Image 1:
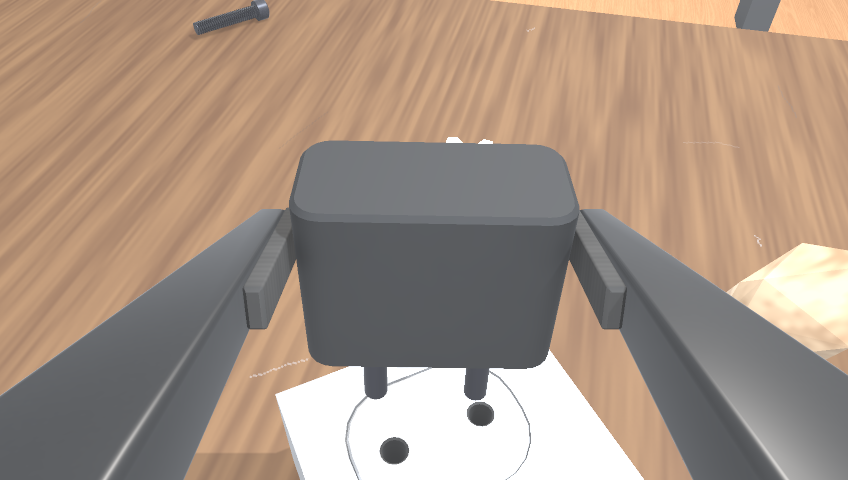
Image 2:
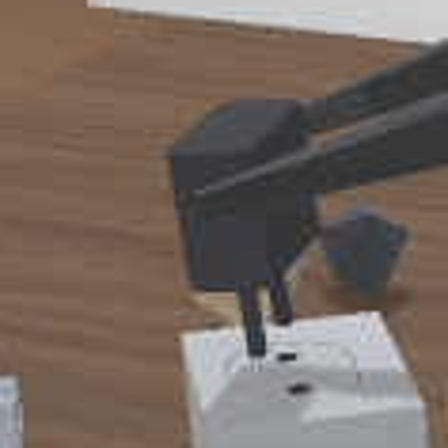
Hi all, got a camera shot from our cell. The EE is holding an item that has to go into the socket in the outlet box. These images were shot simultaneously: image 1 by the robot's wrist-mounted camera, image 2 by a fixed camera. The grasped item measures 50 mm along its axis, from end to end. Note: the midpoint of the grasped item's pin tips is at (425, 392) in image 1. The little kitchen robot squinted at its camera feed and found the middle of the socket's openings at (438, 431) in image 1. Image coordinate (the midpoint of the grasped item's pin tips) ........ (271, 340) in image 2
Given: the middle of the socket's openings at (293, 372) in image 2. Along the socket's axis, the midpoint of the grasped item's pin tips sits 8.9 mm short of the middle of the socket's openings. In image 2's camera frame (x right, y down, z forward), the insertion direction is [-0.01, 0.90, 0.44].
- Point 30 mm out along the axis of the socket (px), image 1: (442, 341)
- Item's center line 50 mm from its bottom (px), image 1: (434, 177)
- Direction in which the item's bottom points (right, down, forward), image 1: [-0.02, 0.77, 0.64]
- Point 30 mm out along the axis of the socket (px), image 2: (282, 248)
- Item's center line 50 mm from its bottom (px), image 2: (234, 124)
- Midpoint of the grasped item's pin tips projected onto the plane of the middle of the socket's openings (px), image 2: (274, 376)
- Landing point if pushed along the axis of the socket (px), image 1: (425, 416)
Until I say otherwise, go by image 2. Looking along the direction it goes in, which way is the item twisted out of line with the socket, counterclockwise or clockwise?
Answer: It's twisted 25.1° clockwise out of line.
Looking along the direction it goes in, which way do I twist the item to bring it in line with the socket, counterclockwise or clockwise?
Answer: Twist it 25.1° counterclockwise.
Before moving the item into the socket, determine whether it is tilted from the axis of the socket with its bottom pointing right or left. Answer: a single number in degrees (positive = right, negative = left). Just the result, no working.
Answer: 4.4
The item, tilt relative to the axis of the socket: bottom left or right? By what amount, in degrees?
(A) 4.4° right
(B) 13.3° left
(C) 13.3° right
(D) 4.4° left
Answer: A
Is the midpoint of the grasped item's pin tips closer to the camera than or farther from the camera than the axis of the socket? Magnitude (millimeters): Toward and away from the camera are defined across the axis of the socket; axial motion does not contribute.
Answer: Closer, 1.4 mm
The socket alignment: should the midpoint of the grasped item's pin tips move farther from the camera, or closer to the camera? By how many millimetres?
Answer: Farther, 1.4 mm
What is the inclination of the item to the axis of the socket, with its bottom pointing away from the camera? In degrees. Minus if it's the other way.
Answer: -2.4
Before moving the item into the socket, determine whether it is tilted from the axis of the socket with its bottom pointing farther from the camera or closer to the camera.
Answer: Closer
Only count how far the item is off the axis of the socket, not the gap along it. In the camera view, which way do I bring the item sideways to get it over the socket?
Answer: To the right
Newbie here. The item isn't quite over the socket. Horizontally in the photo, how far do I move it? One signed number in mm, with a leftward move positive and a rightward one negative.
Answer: -4.1 mm
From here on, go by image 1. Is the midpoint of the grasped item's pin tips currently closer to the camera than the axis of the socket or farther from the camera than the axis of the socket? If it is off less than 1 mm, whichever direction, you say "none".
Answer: Farther
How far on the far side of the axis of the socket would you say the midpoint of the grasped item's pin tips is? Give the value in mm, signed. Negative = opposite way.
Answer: 3.3
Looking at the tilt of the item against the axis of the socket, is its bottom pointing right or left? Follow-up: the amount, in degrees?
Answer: Left, 0.7°
